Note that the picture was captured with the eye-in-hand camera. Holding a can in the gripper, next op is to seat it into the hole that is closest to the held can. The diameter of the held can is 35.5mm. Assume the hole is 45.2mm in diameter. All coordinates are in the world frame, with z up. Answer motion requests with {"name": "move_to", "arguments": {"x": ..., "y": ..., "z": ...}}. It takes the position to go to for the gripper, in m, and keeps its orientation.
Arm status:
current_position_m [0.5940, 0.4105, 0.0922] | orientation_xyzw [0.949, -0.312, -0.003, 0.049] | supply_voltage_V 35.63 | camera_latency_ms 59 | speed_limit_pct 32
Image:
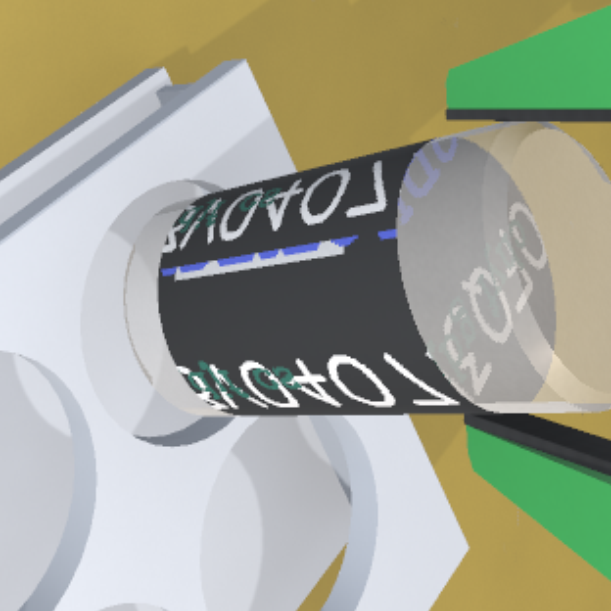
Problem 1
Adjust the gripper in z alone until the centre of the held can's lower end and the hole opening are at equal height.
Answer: {"name": "move_to", "arguments": {"x": 0.5940, "y": 0.4105, "z": 0.0887}}

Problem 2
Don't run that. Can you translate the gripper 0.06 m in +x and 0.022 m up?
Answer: {"name": "move_to", "arguments": {"x": 0.6540, "y": 0.4105, "z": 0.1142}}
